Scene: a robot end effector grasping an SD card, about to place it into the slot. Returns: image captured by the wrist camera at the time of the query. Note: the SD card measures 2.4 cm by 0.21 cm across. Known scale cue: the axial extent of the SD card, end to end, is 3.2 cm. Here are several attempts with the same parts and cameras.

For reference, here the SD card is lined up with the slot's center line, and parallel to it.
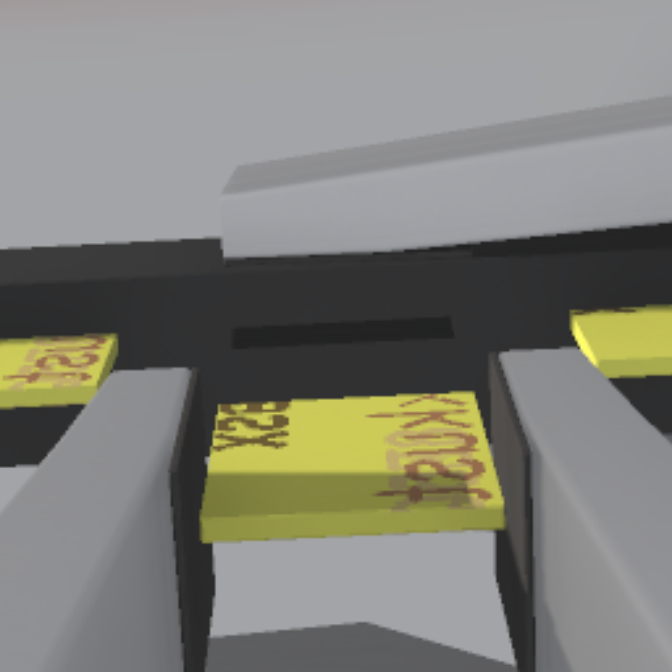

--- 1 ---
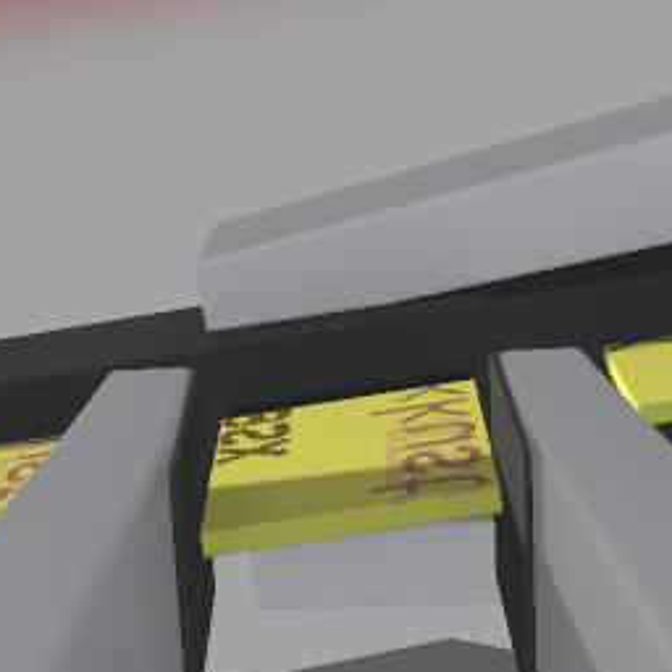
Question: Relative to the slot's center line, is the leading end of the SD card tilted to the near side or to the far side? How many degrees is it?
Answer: 0°
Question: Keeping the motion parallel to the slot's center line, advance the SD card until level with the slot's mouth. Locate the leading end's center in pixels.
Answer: (348, 400)

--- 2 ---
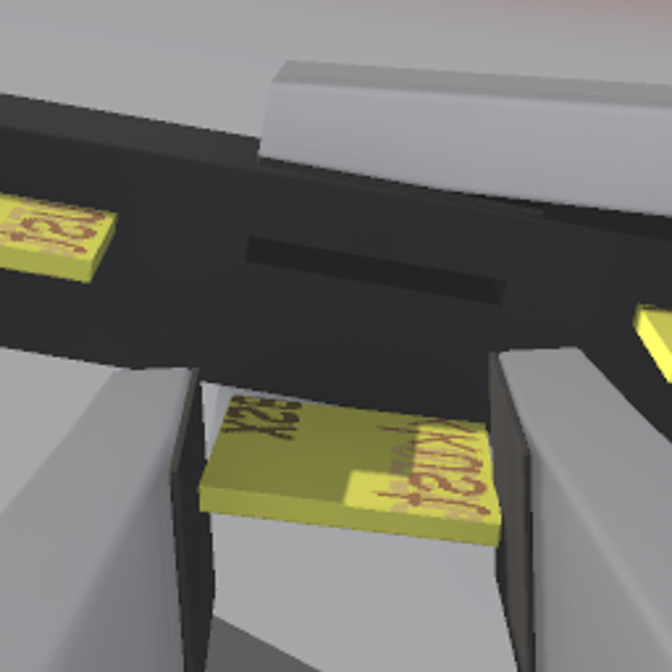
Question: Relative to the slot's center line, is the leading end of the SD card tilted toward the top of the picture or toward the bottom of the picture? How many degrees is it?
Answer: down, 3°
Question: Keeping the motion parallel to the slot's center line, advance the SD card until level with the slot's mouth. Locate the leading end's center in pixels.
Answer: (356, 416)

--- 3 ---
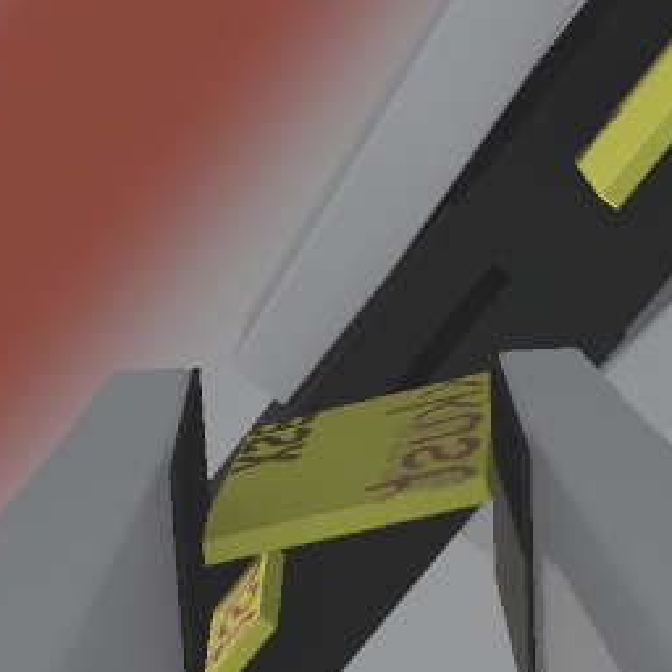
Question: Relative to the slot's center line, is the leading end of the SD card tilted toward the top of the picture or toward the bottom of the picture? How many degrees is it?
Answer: up, 1°
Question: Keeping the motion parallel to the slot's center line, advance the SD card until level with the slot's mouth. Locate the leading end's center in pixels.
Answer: (374, 379)

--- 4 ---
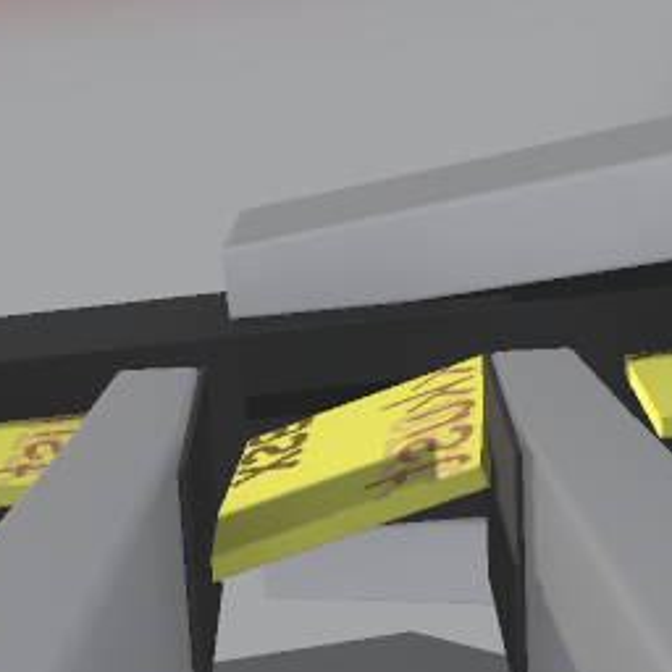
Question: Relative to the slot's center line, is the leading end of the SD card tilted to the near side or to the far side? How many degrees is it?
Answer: 0°
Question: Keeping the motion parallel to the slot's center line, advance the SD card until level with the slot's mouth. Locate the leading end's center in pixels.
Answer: (369, 395)

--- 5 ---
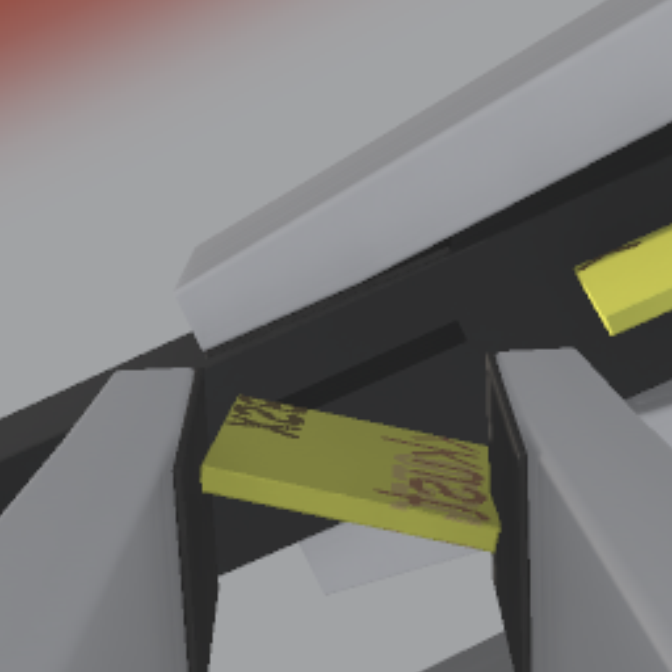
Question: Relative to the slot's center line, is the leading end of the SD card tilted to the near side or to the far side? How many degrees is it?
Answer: far side, 6°
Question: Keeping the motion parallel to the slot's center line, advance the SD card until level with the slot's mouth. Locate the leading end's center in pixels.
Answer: (358, 397)

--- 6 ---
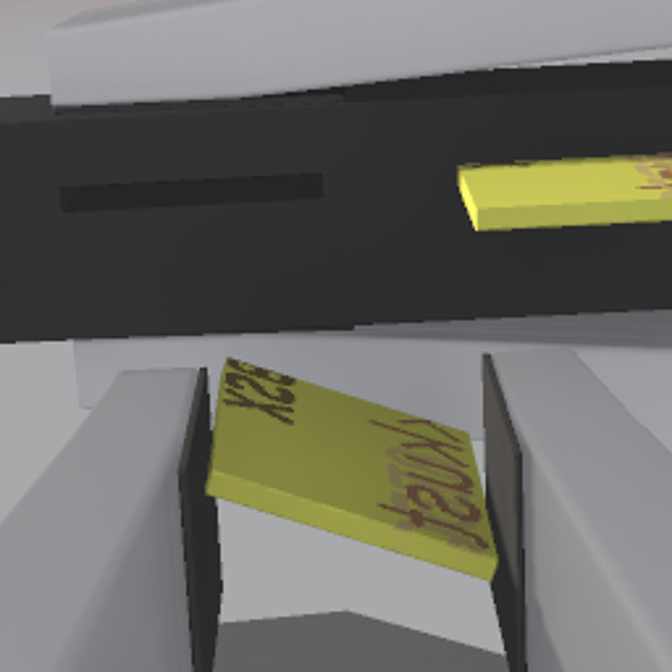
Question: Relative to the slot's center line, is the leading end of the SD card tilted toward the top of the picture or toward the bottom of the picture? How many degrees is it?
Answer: up, 1°
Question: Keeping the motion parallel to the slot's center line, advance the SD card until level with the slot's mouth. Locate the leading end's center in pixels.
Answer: (344, 401)

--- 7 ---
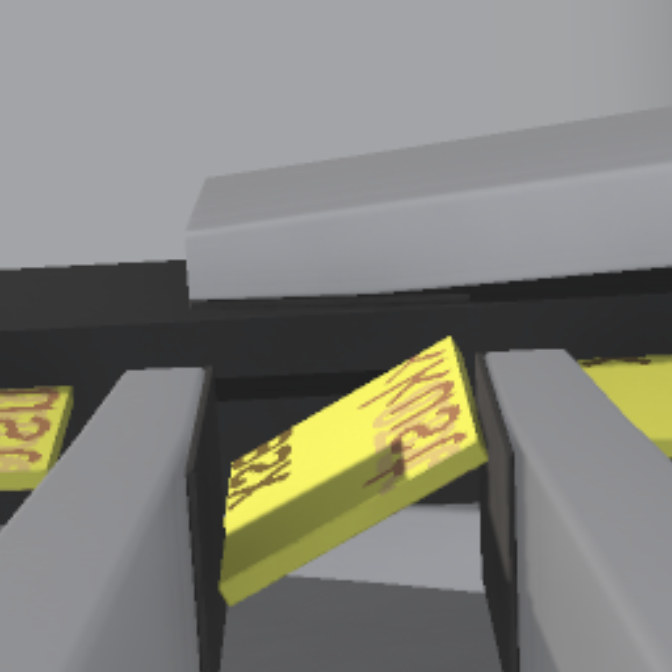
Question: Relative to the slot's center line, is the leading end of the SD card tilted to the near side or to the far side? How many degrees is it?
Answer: far side, 6°
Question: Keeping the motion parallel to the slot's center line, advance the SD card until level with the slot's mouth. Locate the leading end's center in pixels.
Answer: (344, 387)
